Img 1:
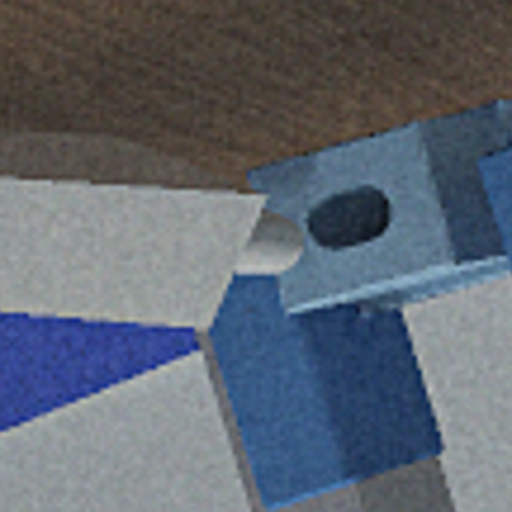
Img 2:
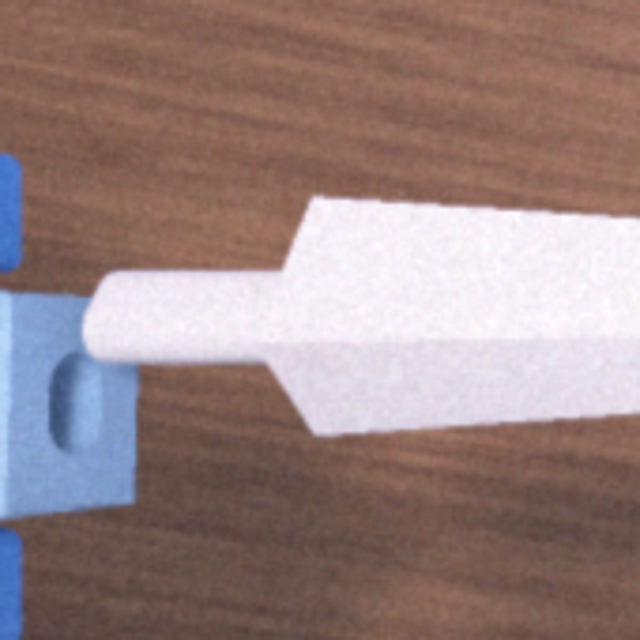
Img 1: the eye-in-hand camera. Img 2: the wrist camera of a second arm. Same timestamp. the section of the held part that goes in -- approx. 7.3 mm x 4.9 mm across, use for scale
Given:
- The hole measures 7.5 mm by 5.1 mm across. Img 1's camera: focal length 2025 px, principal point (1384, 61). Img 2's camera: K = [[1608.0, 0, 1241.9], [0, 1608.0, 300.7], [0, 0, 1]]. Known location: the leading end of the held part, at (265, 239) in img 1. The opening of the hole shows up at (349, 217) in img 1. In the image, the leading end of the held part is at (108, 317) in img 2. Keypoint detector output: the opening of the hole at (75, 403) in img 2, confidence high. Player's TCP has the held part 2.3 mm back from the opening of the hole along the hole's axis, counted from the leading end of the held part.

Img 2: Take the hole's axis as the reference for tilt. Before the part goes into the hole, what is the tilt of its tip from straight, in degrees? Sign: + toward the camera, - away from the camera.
+7°
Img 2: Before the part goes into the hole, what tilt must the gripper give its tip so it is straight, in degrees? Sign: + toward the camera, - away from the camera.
-7°
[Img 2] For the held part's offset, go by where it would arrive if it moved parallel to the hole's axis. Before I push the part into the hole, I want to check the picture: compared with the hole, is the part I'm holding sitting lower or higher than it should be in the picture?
higher
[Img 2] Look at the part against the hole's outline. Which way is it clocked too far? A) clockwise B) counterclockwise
A
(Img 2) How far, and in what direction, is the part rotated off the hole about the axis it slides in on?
37 degrees clockwise
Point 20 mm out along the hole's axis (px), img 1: (221, 233)
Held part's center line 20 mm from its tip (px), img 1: (116, 229)
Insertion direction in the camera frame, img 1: [-0.01, 0.02, 1.00]
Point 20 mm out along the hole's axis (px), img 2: (346, 403)
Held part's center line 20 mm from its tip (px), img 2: (394, 316)
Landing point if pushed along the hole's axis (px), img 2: (78, 317)
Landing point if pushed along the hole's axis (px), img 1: (279, 237)
